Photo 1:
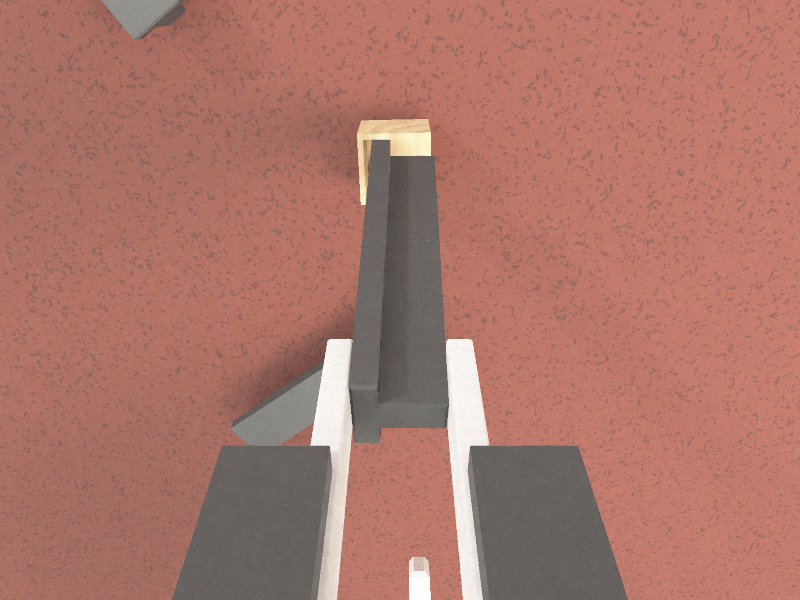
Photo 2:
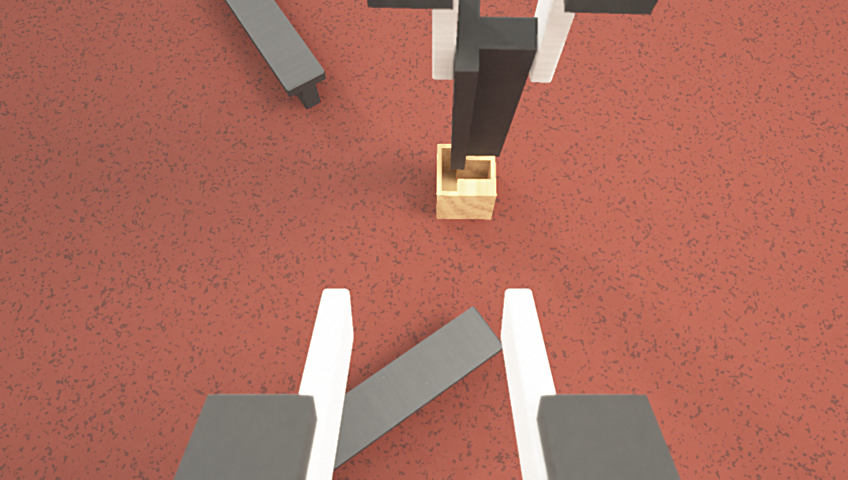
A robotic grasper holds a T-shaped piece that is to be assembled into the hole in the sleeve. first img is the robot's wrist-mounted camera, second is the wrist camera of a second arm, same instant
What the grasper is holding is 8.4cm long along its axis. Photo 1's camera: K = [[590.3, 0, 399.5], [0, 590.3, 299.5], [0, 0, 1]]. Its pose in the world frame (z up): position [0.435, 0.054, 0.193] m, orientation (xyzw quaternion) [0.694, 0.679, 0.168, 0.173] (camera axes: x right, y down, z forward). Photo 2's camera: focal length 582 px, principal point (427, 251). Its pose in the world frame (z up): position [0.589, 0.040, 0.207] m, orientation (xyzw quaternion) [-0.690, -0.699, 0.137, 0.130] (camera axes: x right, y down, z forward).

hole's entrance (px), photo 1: (394, 169)
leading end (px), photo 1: (403, 166)
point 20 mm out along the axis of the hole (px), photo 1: (394, 190)
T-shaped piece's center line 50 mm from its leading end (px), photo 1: (401, 286)
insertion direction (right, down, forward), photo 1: [0.00, -0.47, 0.88]
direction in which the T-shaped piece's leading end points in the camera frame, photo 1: [0.01, -0.69, 0.72]
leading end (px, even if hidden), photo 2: (475, 146)
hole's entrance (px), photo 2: (466, 169)
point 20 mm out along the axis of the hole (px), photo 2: (469, 139)
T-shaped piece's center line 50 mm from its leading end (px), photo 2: (485, 93)
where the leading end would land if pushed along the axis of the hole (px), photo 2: (473, 160)
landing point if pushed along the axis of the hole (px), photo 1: (403, 157)
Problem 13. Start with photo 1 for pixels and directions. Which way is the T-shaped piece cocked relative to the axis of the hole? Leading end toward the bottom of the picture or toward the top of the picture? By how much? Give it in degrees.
up, 16°
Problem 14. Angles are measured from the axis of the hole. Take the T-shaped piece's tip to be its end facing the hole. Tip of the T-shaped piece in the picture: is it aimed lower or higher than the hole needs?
higher
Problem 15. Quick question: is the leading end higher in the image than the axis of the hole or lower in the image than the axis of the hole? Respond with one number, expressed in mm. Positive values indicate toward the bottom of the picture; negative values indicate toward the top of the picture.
-3.7
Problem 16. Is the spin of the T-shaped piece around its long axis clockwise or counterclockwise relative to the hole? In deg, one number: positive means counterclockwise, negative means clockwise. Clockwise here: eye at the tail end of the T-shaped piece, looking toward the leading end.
-1
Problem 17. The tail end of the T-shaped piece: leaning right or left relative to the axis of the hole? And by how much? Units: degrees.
left, 1°
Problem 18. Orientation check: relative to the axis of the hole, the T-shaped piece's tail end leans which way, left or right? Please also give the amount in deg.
left, 1°
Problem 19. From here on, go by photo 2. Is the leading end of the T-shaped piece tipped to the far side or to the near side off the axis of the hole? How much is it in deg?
far side, 16°
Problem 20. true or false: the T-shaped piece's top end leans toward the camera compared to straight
true
